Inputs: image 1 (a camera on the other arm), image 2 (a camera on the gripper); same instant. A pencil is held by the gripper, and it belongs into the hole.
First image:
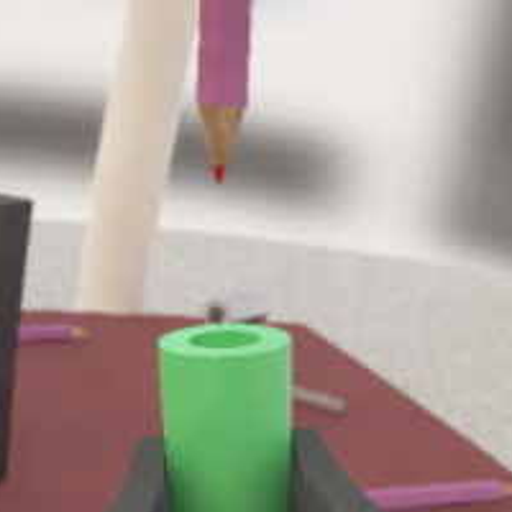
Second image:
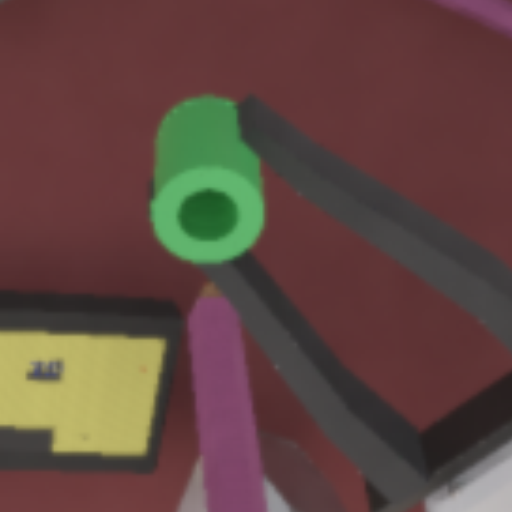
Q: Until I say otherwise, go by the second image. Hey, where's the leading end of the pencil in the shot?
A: (208, 281)
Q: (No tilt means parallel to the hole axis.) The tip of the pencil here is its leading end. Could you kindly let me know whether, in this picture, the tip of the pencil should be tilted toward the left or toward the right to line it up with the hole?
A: The tip should be tilted toward the right.
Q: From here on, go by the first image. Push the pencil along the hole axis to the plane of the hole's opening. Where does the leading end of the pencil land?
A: (223, 339)
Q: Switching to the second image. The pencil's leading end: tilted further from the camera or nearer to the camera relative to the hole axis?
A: further
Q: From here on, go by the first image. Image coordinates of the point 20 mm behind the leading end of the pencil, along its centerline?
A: (223, 72)
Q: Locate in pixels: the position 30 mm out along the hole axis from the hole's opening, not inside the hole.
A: (219, 177)
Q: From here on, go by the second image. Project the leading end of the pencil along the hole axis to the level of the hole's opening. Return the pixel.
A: (207, 215)
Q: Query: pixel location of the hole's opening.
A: (208, 215)
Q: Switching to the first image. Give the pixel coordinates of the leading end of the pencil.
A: (218, 183)
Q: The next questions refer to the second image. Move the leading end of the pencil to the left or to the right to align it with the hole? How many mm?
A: 0 mm
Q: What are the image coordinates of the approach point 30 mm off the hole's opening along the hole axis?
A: (209, 284)
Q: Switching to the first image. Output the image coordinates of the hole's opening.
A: (224, 339)
